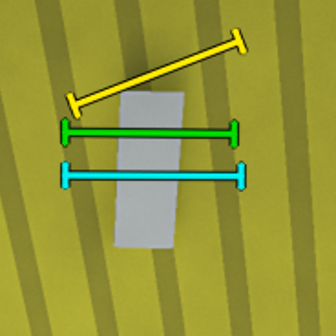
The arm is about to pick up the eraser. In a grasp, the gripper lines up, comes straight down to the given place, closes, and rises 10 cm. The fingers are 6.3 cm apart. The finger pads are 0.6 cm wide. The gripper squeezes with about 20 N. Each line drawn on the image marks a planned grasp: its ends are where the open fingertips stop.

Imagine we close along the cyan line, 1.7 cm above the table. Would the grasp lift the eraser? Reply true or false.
false
